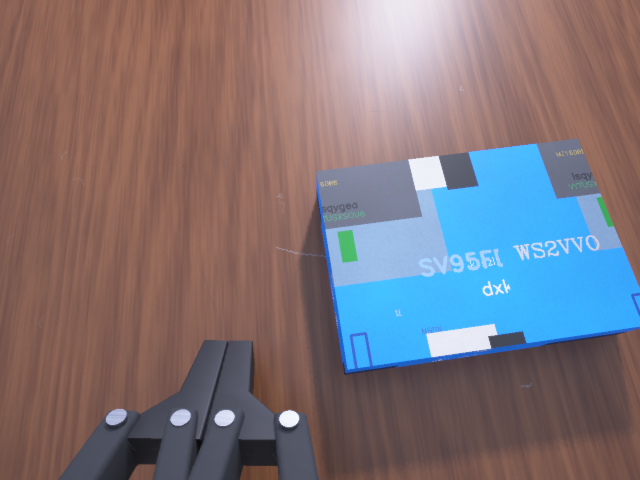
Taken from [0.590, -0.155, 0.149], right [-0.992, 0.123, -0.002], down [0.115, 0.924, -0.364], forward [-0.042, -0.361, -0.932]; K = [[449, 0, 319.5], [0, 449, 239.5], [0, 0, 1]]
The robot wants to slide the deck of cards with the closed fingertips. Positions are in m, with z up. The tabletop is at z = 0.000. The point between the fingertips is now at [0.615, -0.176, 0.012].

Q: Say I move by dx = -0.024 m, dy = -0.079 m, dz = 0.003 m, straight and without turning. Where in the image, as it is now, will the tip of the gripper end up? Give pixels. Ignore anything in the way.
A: [283, 118]

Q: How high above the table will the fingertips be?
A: 0.015 m

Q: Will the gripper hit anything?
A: No
